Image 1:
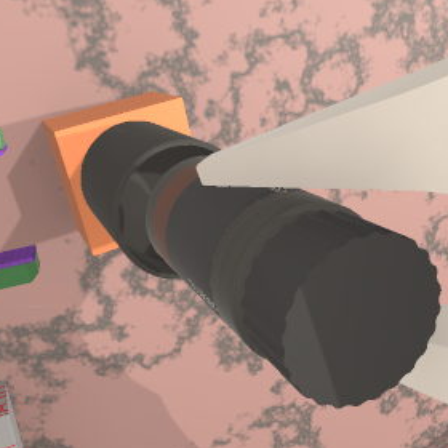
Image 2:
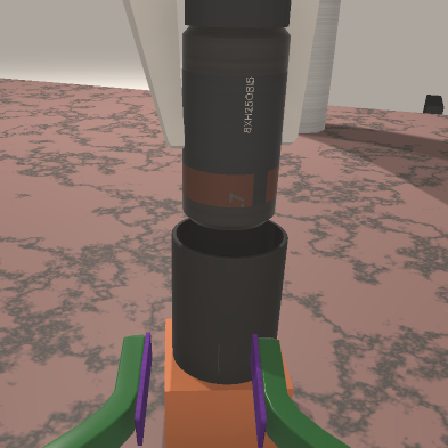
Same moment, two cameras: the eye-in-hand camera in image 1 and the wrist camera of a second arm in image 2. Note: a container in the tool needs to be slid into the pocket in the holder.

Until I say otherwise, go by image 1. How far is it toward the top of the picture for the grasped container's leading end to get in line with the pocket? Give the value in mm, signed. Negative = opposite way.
-1
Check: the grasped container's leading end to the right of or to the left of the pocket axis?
Right
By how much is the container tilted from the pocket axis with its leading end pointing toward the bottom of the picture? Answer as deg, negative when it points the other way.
0
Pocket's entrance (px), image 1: (184, 212)
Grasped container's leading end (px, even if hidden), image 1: (199, 212)
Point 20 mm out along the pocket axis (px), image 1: (217, 235)
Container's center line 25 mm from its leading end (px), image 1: (246, 244)
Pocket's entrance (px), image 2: (229, 232)
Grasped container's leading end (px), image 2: (228, 214)
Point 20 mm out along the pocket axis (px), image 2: (233, 165)
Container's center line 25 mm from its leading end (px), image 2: (232, 127)
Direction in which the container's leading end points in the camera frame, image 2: [-0.01, 0.88, 0.48]
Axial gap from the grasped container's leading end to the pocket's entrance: 5 mm
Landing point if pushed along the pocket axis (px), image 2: (227, 229)
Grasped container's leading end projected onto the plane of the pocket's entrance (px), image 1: (192, 207)
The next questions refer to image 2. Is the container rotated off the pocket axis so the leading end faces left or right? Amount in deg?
0°
